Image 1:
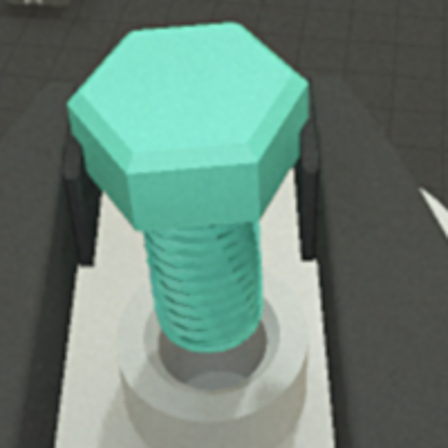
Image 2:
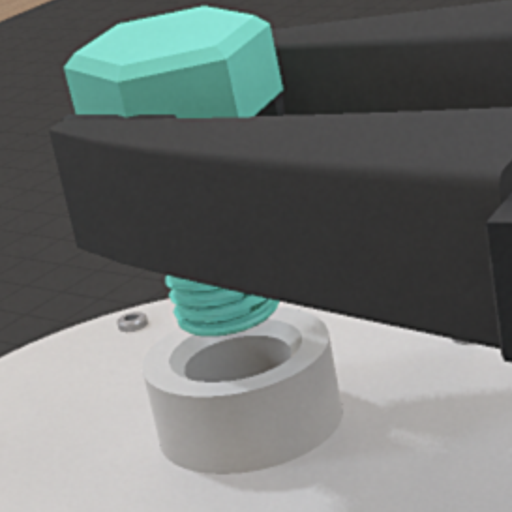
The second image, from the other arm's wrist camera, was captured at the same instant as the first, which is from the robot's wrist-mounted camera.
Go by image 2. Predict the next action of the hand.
It's lined up and straight, so slide it straight in.
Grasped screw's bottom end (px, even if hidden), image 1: (210, 309)
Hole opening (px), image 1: (211, 333)
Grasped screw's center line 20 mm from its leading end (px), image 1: (200, 215)
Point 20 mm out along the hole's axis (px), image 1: (205, 246)
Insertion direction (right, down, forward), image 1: [0.03, 0.78, 0.63]
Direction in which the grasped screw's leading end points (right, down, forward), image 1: [0.04, 0.78, 0.62]
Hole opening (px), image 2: (235, 349)
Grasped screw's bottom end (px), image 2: (228, 313)
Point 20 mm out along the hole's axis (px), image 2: (210, 227)
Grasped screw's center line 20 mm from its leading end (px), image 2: (200, 189)
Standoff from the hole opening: 6.1 mm
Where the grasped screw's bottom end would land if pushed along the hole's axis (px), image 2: (236, 349)
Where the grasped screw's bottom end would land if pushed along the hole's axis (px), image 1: (211, 334)
